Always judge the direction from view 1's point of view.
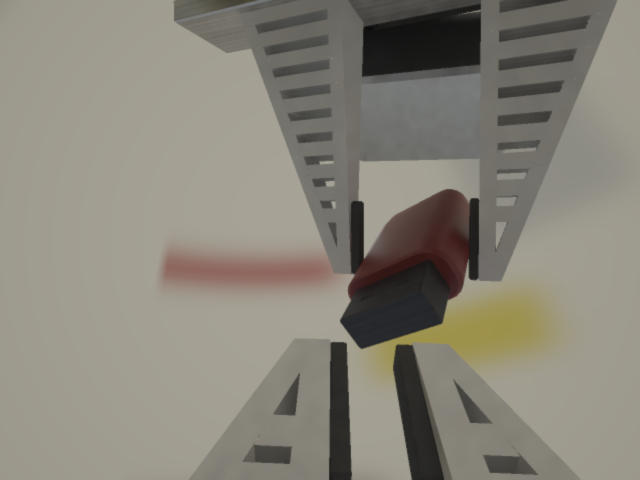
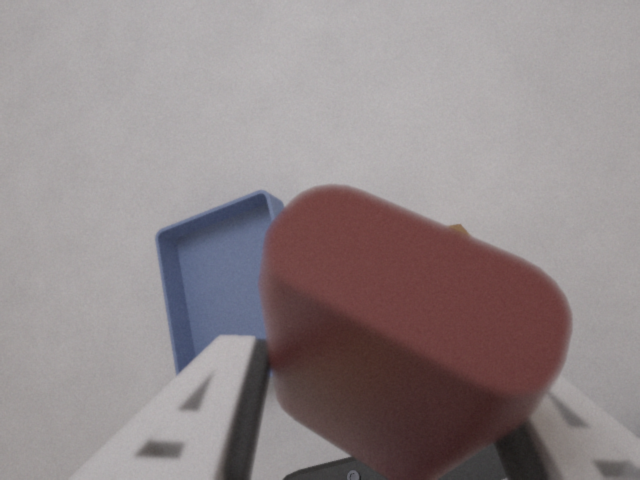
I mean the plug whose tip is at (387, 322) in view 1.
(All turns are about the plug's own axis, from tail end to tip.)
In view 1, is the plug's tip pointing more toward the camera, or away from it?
Toward
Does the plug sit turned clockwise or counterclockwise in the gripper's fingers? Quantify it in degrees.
Counterclockwise, 28°
